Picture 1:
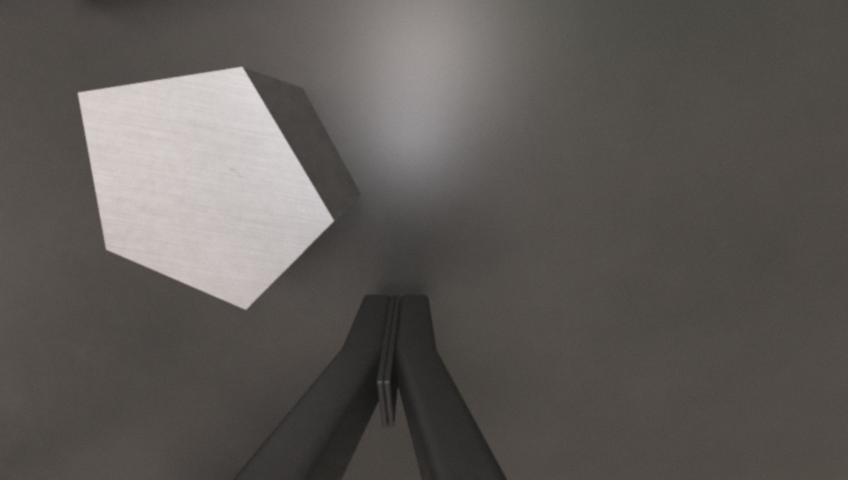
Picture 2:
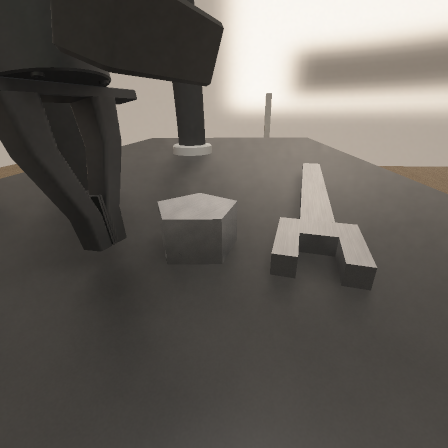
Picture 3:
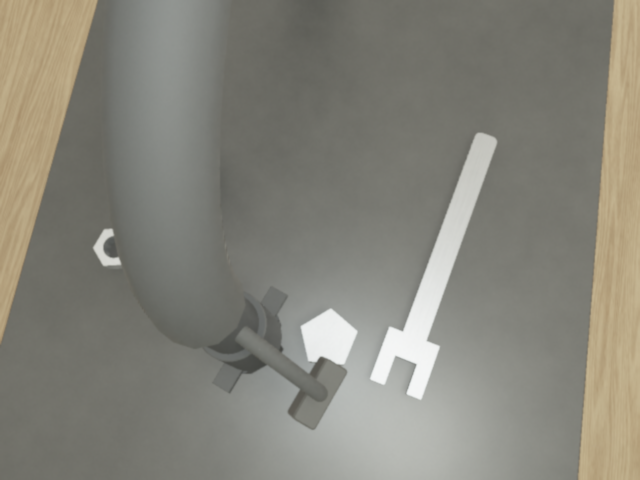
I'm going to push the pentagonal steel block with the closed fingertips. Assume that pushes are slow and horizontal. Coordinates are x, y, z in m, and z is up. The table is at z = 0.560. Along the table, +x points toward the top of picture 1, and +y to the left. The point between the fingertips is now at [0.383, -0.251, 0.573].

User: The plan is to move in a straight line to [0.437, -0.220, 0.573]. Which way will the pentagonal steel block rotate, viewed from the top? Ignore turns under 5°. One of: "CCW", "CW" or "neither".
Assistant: CCW
